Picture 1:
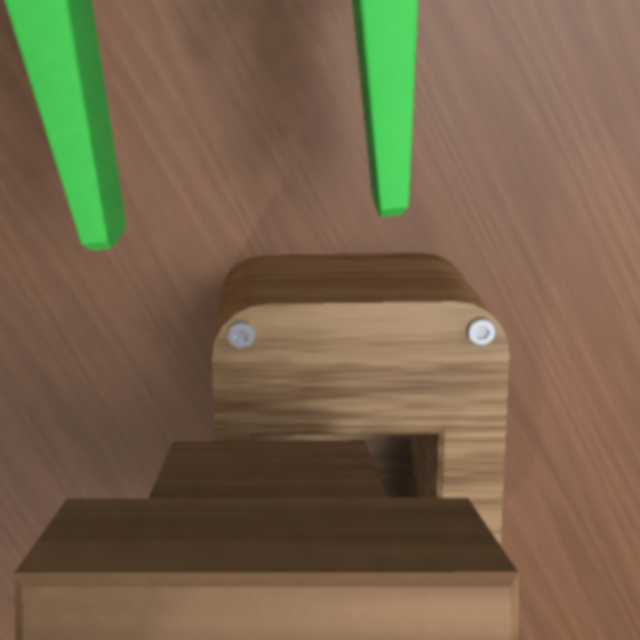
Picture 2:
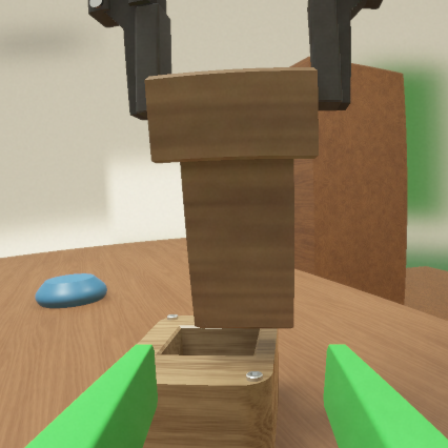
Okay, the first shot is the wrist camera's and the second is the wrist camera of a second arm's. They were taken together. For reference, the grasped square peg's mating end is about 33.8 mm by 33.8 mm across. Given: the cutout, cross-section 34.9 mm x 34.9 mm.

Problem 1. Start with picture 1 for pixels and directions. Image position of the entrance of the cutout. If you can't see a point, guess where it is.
(346, 520)
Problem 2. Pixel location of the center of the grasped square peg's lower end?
(269, 533)
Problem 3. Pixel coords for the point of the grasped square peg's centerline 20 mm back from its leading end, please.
(269, 574)
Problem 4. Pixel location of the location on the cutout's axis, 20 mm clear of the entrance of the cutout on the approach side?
(356, 579)
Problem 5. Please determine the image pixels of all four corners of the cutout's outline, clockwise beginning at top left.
(254, 437), (439, 435), (434, 600), (257, 601)
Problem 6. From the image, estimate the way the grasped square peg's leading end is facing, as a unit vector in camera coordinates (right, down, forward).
[0.04, -0.03, 1.00]
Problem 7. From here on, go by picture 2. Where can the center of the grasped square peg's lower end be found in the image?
(248, 307)
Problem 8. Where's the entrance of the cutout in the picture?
(213, 339)
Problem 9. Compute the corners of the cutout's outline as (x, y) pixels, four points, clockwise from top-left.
(180, 326), (259, 326), (253, 354), (158, 353)
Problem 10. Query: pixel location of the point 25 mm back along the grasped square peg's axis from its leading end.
(245, 244)
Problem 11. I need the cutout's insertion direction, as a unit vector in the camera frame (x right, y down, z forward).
[0.04, 0.96, 0.27]
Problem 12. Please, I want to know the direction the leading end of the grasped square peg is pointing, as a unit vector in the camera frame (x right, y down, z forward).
[0.04, 0.89, 0.46]
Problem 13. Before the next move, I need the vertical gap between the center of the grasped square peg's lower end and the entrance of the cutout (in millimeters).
14.2 mm
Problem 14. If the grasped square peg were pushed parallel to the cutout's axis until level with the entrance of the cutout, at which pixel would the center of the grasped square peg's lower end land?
(249, 343)
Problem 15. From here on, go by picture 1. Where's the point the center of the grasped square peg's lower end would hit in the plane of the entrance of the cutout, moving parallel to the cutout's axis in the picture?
(268, 494)
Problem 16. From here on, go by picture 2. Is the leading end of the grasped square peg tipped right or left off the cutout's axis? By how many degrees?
right, 1°
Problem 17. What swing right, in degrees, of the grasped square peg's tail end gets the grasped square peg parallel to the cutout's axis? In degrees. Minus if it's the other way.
1
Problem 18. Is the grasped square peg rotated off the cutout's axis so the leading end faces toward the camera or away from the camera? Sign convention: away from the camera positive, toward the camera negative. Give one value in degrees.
12
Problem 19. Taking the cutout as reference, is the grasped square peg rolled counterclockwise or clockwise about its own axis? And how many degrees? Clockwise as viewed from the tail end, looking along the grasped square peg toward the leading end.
0°
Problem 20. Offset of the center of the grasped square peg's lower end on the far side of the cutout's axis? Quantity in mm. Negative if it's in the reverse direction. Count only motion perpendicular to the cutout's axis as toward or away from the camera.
-7.7
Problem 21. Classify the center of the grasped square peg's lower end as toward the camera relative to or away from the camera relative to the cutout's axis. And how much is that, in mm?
toward, 7.7 mm
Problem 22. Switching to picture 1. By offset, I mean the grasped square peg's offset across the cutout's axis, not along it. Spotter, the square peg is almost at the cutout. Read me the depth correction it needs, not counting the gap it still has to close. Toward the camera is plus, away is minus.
-6.9 mm
